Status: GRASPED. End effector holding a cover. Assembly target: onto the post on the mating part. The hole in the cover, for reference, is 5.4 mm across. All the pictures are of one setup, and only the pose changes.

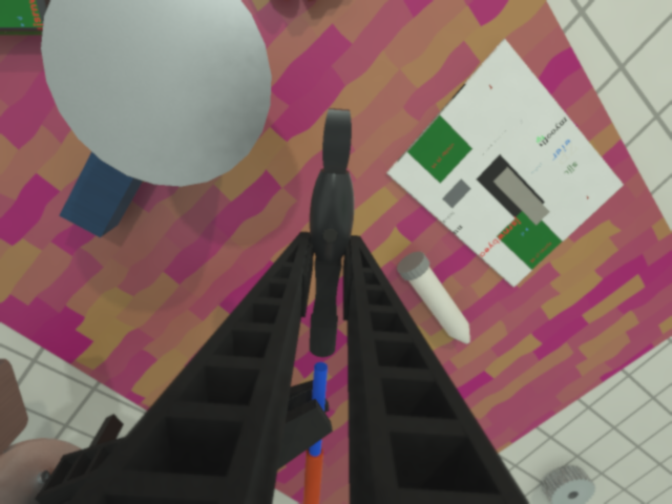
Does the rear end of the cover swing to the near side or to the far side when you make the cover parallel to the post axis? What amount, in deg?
0 degrees
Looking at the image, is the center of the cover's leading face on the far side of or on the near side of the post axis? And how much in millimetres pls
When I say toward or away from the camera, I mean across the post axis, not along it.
0.0 mm
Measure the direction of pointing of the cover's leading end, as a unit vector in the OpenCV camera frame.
[-0.07, 0.91, 0.41]
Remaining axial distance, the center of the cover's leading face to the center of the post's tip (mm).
8.1 mm

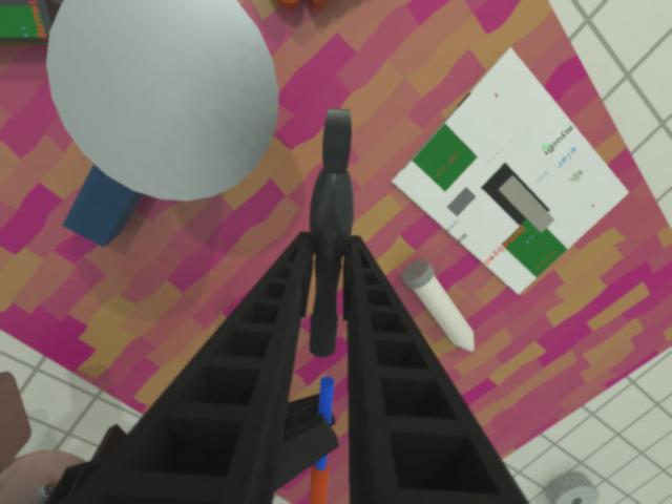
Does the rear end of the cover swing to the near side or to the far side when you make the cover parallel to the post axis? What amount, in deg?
0 degrees
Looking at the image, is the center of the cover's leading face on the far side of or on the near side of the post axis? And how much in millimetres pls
Far side, 3.1 mm
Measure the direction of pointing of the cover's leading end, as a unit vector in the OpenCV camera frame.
[-0.07, 0.91, 0.41]
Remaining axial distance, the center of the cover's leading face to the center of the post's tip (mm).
12.0 mm

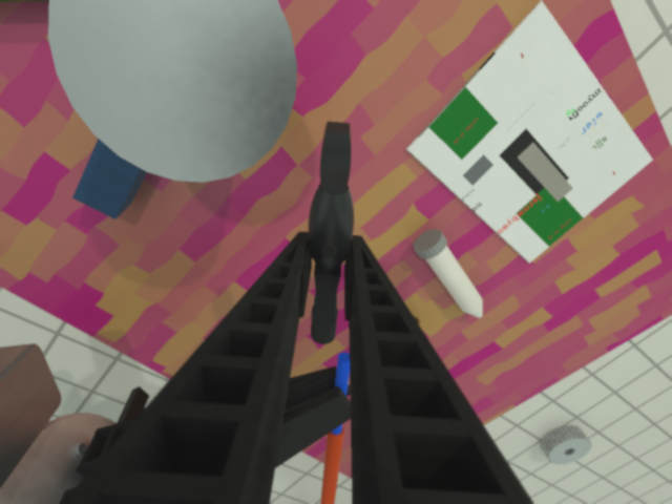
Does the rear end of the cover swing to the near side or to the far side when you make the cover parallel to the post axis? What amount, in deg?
Far side, 8 degrees
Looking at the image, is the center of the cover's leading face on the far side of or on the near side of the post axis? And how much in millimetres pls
Far side, 5.7 mm
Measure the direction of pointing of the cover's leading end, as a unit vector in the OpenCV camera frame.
[-0.06, 0.77, 0.63]
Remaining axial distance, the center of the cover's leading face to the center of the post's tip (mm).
4.8 mm

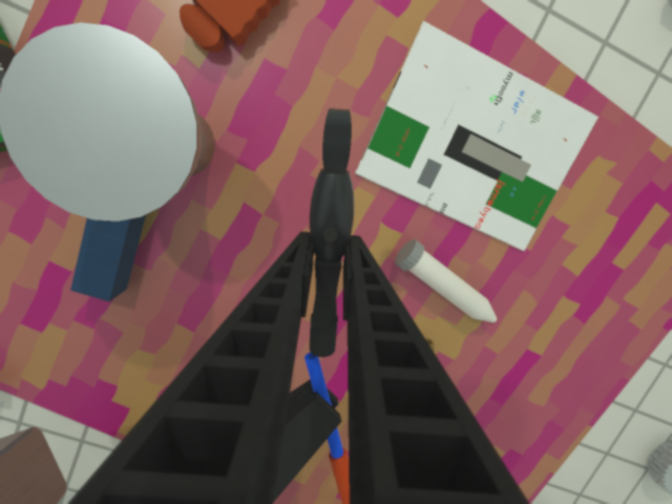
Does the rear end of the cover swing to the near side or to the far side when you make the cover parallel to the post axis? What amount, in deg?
Far side, 11 degrees
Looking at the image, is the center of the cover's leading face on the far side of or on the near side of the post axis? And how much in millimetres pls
Near side, 1.8 mm
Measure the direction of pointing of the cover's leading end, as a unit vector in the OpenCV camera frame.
[-0.07, 0.91, 0.41]
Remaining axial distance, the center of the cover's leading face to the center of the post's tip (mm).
2.4 mm

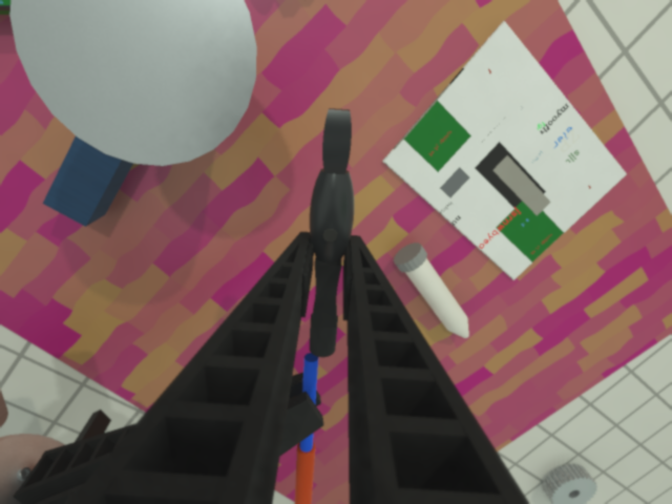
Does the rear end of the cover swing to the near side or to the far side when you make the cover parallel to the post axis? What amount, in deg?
0 degrees
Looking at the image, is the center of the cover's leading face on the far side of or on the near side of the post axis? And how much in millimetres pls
Far side, 3.7 mm
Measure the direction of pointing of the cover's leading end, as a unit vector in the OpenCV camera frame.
[-0.07, 0.91, 0.41]
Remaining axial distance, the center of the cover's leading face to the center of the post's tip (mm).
0.8 mm

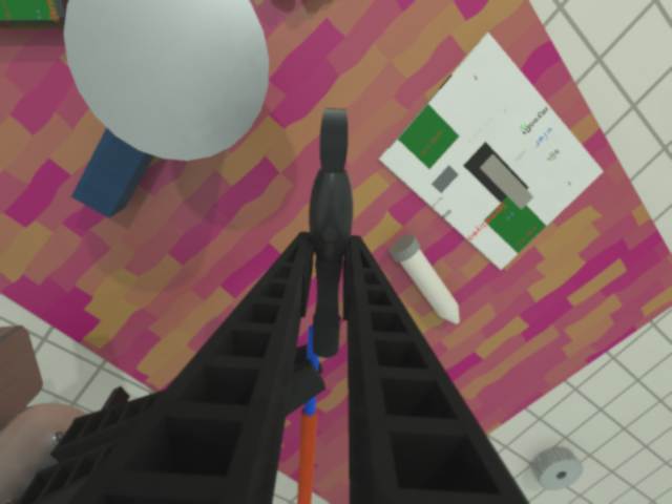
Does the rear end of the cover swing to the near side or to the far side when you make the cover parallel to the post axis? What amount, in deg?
0 degrees
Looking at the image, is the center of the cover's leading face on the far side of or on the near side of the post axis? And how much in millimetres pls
Near side, 16.1 mm
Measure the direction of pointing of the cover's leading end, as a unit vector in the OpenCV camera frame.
[-0.04, 0.91, 0.40]
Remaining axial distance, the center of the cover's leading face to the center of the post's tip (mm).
2.9 mm

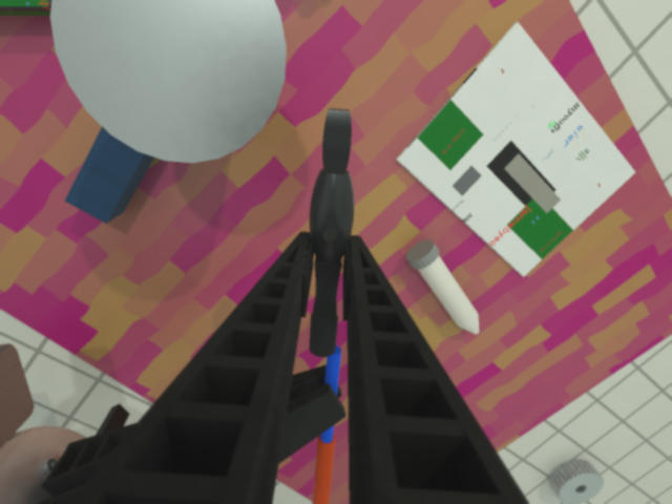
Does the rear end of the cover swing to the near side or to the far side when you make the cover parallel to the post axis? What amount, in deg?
0 degrees
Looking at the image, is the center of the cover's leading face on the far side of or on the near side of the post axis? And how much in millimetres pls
Near side, 0.2 mm
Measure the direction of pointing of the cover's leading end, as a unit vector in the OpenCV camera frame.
[-0.07, 0.91, 0.41]
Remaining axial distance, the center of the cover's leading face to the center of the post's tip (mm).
0.2 mm

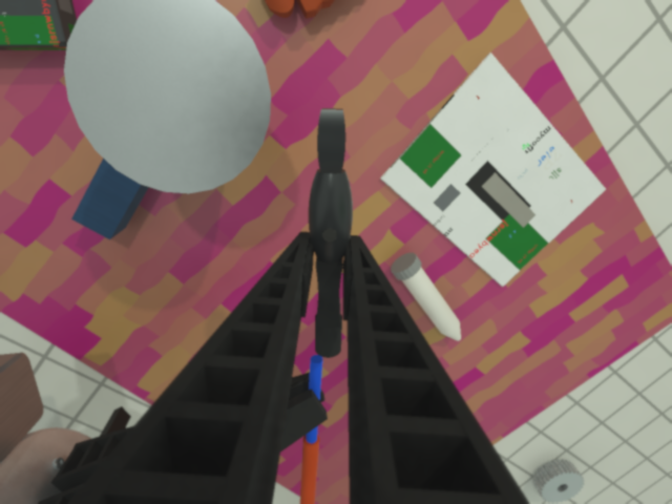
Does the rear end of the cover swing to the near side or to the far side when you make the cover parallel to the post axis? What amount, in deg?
0 degrees
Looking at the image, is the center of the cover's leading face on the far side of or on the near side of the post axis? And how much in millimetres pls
Near side, 10.4 mm
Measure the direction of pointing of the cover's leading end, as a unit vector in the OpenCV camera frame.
[-0.02, 0.91, 0.41]
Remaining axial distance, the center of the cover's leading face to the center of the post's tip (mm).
13.6 mm
